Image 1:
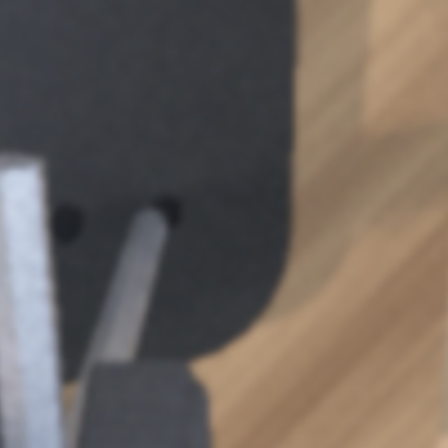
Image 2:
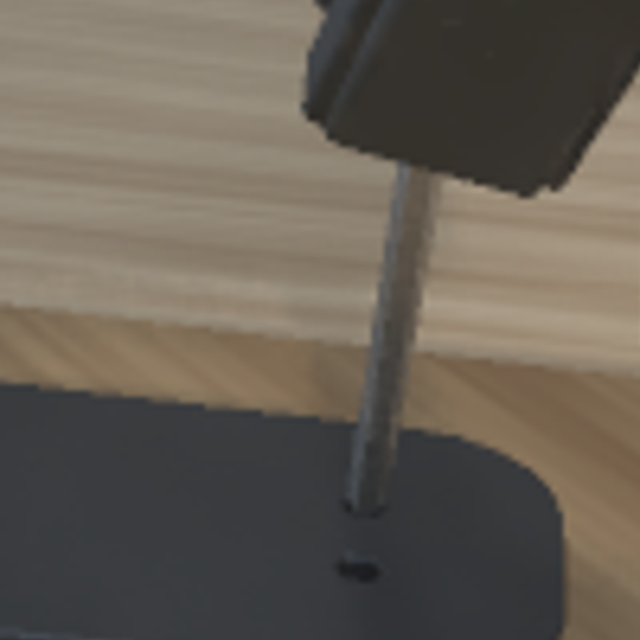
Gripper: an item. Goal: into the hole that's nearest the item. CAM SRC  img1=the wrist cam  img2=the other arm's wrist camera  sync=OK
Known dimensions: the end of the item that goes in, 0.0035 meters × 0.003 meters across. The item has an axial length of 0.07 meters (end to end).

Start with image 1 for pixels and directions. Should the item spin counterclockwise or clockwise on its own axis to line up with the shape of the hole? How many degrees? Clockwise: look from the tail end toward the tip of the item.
Hard to tell from this view: somewhere between 7 degrees clockwise and 28 degrees counterclockwise. I'd look again from closer, or from another side.
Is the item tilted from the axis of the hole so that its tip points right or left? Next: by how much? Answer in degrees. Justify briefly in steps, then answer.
Tip at [150, 223]
30 mm back along its center line: [119, 327]
If it were straight, that would be at [287, 312]
The difference has a component of 152.6 px left
At about 10.61 px/mm, that's 152.6 / 10.61 = 14.4 mm
Its tail end leans asin(14.4 / 30) = 29° that way, so its tip points right
Final answer: right, 29 degrees
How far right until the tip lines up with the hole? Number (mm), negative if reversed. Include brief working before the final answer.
Tip at [150, 223], hole at [166, 215]
Gap along the axis ≈ 2.2 mm
Pushed straight in, it lands at [142, 217]
Its miss has a component of 24.5 px left
Scale that way ≈ 8.66 px/mm
Offset = 24.5 / 8.66 = 2.8 mm
Final answer: 2.8
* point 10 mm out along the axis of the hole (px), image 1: [206, 240]
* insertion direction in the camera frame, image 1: [-0.56, -0.42, 0.72]
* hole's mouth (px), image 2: [364, 504]
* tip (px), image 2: [366, 498]
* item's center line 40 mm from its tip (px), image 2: [414, 210]
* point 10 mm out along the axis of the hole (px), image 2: [376, 404]
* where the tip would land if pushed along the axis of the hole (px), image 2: [363, 520]
